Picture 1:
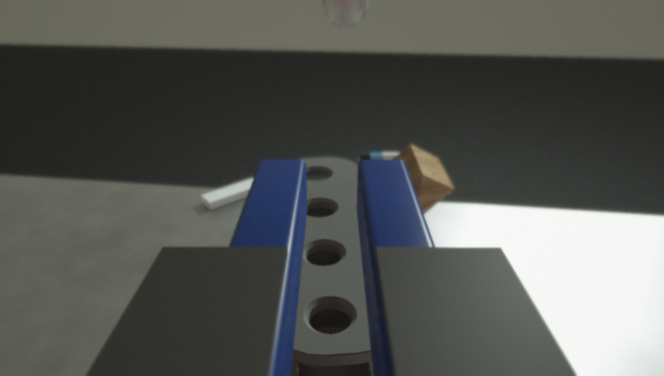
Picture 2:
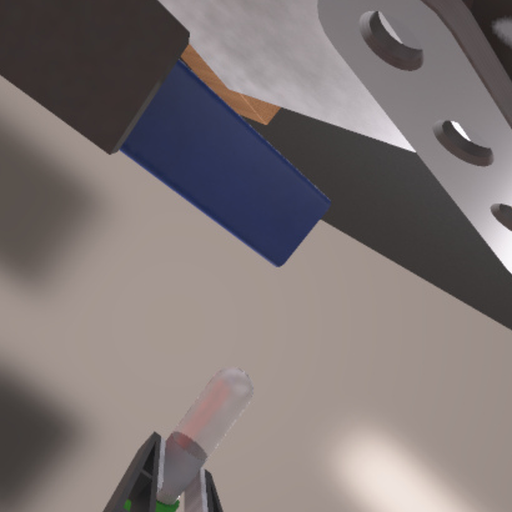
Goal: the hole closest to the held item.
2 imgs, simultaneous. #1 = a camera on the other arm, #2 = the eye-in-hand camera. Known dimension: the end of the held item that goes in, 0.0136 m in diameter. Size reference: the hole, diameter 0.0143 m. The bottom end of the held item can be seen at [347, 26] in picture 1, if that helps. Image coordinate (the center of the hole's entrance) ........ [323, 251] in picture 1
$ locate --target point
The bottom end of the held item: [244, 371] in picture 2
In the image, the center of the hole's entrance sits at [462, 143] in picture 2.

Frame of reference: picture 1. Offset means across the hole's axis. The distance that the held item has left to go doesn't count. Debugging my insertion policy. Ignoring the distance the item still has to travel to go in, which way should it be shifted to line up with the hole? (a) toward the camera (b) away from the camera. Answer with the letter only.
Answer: a
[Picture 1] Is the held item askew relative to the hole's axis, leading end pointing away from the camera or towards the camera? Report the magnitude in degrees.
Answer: towards, 2°
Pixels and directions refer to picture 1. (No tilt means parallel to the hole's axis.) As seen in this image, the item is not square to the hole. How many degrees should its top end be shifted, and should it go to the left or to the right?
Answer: 6 degrees, to the right
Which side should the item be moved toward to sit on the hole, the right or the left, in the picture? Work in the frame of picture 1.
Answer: left
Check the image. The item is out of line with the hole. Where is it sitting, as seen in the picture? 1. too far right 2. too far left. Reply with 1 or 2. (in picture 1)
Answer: 1
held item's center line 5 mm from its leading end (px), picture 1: [346, 9]
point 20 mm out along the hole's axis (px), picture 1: [322, 207]
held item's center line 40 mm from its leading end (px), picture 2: [169, 473]
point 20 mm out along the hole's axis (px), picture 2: [405, 207]
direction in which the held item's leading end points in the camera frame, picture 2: [0.57, -0.81, -0.12]
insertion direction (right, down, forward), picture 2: [0.63, -0.75, -0.19]
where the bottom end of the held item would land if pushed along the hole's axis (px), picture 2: [442, 148]
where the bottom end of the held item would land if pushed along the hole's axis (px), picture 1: [346, 245]
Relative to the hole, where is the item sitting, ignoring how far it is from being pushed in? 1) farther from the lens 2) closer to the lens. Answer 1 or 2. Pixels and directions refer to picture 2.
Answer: 1
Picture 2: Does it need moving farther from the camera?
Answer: No.
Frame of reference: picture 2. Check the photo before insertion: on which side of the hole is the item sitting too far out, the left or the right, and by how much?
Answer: The left, 3 mm
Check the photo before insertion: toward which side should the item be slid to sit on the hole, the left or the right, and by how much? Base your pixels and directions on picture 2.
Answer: The right, 3 mm
